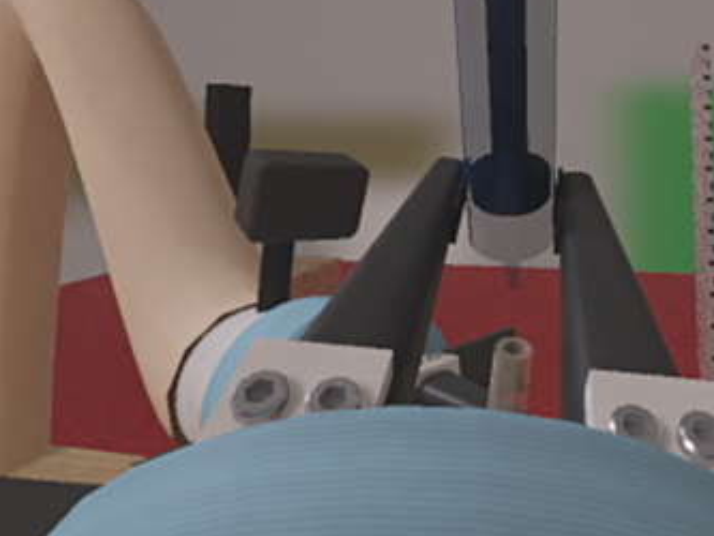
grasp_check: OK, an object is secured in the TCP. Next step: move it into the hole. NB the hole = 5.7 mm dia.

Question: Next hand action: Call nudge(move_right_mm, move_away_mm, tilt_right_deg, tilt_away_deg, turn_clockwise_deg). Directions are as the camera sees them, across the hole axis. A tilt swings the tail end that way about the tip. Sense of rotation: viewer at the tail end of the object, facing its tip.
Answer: nudge(2.2, 0.1, 7, 16, 0)

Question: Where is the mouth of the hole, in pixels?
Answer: (514, 348)

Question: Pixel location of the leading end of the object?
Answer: (513, 284)

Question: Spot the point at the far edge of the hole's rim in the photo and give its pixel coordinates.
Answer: (515, 341)

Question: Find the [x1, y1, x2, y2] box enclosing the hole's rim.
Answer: [502, 341, 526, 355]

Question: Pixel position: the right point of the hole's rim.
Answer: (526, 349)

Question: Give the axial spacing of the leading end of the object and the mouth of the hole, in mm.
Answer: 16.1

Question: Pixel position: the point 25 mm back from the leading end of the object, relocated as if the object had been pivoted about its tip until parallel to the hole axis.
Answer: (525, 184)

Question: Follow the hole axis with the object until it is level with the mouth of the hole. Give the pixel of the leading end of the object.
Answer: (505, 347)
